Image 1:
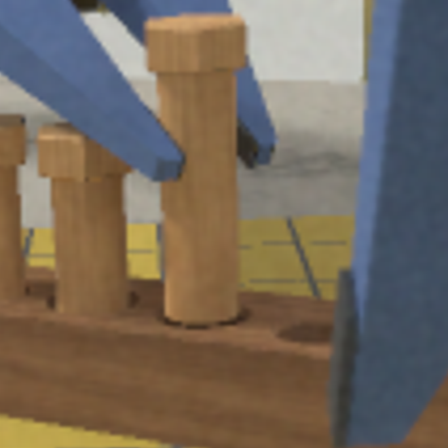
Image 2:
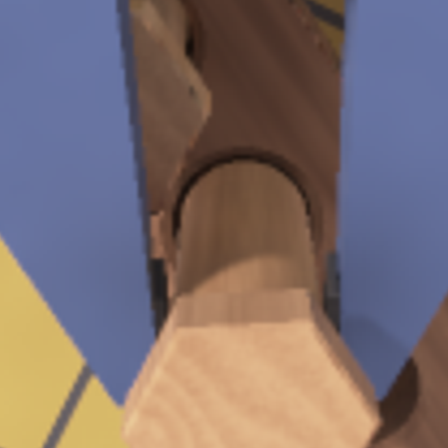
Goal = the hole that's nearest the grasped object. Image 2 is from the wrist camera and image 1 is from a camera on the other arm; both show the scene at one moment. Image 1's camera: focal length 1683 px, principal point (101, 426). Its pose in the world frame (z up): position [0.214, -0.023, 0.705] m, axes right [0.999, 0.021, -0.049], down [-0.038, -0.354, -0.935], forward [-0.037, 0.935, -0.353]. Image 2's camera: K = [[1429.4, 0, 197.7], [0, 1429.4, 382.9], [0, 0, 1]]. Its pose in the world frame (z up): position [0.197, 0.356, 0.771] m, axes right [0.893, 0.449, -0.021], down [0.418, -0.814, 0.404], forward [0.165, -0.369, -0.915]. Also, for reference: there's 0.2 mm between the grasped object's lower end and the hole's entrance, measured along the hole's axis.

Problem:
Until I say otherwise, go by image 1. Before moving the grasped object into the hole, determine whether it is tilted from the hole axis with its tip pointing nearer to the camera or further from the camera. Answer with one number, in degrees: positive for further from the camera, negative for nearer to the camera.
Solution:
0
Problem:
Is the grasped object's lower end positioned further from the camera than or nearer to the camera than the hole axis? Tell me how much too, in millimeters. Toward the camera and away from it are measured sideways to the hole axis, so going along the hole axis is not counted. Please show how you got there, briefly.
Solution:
Image 1: tip at (202, 312), hole at (203, 314)
Image 2: tip at (244, 222), hole at (241, 227)
Let g be the gap along the axis, d the offset away from image 1's camera, and s the offset to the right in image 1
s ≈ -0.1 mm
In image 1 it looks 0.3 mm out along the axis: 0.96 g + 0.29 d = 0.3
In image 2 it looks -0.5 mm out along the axis: 0.3 g - 0.82 d + 0.48 s = -0.5
Solving: g = 0.1 mm, d = 0.6 mm
=> 0.6 mm further
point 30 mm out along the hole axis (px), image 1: (199, 169)
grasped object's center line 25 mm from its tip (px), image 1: (199, 192)
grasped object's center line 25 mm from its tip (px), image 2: (246, 293)
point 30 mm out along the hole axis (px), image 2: (244, 315)
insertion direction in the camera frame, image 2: [0.02, -0.40, 0.91]
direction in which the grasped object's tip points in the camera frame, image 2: [0.02, -0.40, 0.91]
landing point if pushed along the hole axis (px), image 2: (244, 222)
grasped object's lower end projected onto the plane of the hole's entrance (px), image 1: (202, 313)
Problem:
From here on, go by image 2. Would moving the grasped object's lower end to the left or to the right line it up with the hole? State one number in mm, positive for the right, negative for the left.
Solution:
-0.3
